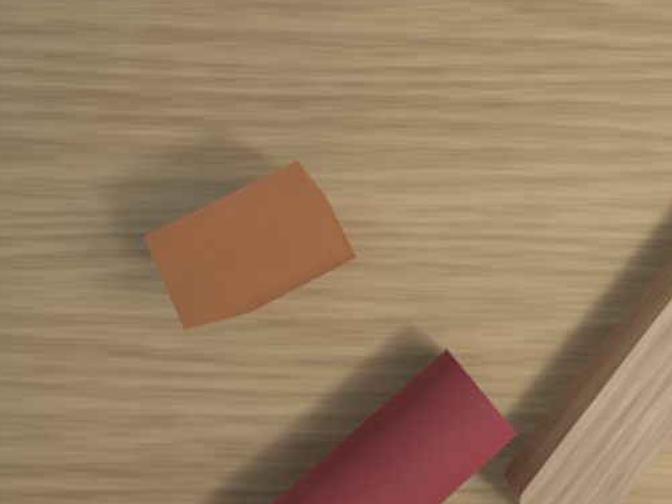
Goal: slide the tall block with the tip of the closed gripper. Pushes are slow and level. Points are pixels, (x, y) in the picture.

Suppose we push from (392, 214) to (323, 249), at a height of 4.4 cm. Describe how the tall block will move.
It slides, and turns clockwise by about 15° (seen from above).
